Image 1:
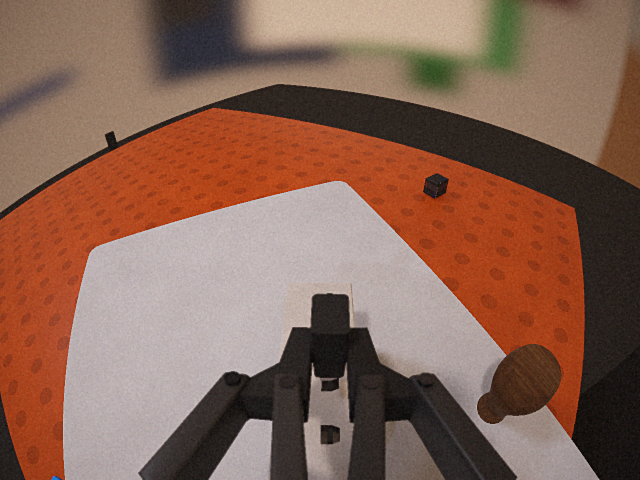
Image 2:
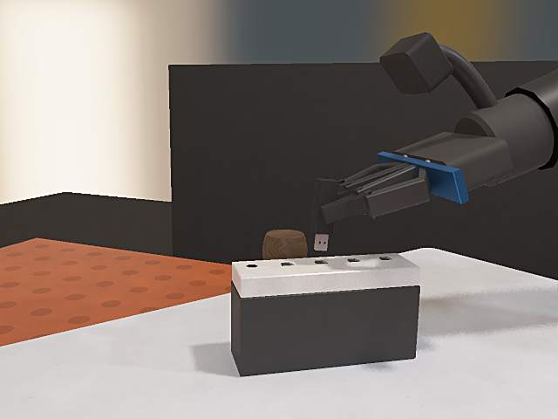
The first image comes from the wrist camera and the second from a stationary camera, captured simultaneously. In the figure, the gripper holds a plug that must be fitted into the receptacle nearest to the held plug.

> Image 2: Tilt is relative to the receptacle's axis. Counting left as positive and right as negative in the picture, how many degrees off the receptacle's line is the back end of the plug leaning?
-4°

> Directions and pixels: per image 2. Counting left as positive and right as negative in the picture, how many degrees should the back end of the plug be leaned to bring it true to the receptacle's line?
4°

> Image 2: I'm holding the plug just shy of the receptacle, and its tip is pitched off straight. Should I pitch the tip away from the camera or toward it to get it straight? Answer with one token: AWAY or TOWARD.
AWAY

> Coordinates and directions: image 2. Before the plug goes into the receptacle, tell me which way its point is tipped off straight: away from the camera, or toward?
Toward

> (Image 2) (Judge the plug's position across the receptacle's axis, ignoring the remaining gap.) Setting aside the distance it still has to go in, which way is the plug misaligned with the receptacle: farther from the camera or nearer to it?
Nearer

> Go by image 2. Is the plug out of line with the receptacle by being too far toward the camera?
Yes

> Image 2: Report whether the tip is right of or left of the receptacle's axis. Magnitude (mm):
1 mm left

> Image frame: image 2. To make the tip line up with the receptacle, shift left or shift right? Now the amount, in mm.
1 mm right

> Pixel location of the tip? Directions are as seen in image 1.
(329, 371)

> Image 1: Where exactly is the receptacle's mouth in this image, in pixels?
(330, 382)

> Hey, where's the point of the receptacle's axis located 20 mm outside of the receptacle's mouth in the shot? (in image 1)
(330, 363)

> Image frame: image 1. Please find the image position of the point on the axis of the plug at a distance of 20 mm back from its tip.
(329, 353)

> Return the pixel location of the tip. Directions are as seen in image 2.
(319, 249)

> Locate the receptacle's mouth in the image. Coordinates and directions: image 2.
(320, 262)

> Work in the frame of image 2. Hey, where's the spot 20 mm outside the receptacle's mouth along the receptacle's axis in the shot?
(321, 234)

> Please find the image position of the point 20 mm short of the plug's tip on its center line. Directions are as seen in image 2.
(322, 221)

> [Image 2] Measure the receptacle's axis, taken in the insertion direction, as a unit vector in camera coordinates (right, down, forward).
[-0.02, 0.98, 0.19]

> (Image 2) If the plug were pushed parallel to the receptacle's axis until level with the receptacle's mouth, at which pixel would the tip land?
(319, 262)

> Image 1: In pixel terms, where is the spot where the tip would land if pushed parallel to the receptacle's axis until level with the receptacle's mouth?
(328, 380)

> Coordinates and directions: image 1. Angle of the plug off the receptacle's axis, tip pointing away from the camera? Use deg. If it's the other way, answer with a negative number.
4

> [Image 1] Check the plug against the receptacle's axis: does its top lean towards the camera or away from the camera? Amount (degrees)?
4° towards
